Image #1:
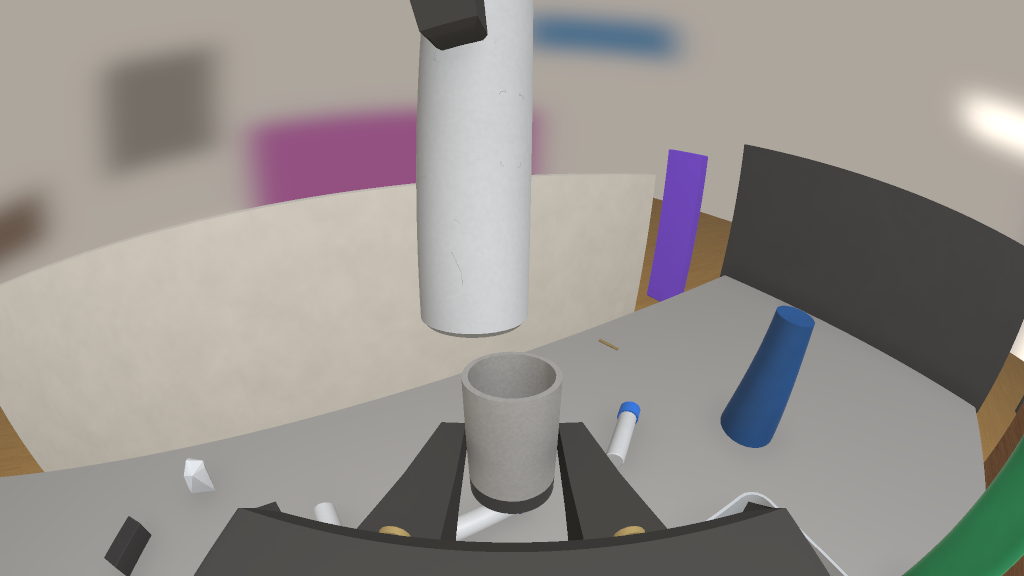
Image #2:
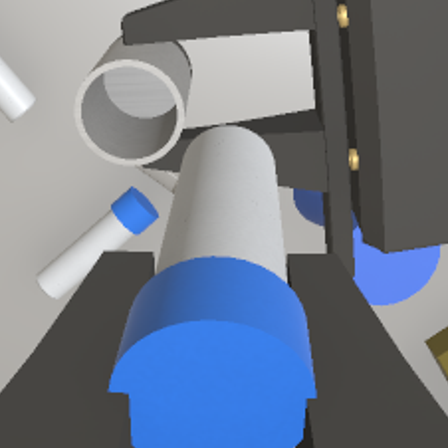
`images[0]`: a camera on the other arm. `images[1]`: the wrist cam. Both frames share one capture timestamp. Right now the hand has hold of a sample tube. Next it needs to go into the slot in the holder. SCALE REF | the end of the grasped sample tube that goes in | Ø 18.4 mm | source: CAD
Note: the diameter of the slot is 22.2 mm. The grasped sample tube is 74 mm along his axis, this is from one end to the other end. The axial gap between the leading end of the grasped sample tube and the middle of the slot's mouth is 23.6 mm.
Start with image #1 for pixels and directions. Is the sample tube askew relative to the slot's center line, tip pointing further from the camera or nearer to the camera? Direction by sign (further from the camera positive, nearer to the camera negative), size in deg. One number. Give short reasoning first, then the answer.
If it were straight, the sample tube would be seen about 69° from end-on
It's seen about 70° from end-on
Its tail end leans 70 - 69 = 1° further from the camera, so its tip points nearer to the camera
Answer: -1
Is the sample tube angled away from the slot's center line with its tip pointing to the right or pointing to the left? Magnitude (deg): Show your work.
Tip at (474, 319)
30 mm back along its center line: (474, 140)
If it were straight, that would be at (470, 139)
The difference has a component of 3.1 px to the right
At about 6.3 px/mm, that's 3.1 / 6.3 = 0.5 mm
Its tail end leans asin(0.5 / 30) = 1° that way, so its tip points to the left
Answer: 1 deg left
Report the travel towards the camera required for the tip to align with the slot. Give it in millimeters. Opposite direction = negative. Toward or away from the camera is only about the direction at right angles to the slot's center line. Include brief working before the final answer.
Image #1: tip at (474, 319), slot at (511, 374)
Image #2: tip at (228, 168), slot at (128, 113)
Let g be the gap along the axis, d the offset away from image #1's camera, and s the offset to the right in image #1
s ≈ -7.5 mm
In image #1 it looks 9.4 mm out along the axis: 0.87 g + 0.5 d + 0.02 s = 9.4
In image #2 it looks 22.3 mm across the axis (right is positive): -0.84 d - 0.55 s = 22.3
Solving: g = 23.4 mm, d = -21.6 mm
Answer: -21.6
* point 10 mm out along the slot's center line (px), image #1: (512, 338)
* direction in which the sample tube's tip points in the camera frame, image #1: [-0.02, 0.96, 0.27]
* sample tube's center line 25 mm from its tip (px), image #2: (225, 220)
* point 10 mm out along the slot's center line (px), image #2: (123, 127)
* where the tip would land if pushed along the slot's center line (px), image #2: (228, 131)
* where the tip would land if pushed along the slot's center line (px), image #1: (479, 427)
